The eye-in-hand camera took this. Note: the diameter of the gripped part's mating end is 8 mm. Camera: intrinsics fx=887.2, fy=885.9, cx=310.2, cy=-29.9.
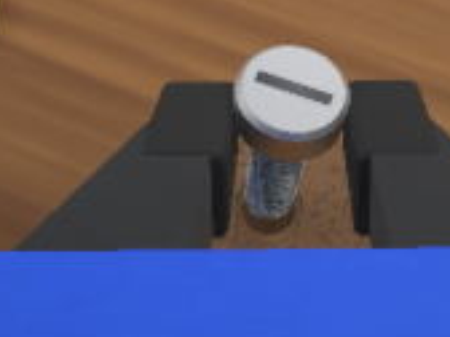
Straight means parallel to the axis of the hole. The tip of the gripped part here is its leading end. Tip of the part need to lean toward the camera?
No

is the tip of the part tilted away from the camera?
no

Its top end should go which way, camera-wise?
Toward the camera.

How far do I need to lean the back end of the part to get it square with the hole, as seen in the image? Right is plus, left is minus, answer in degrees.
-6°

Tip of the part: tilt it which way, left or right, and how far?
6° to the right
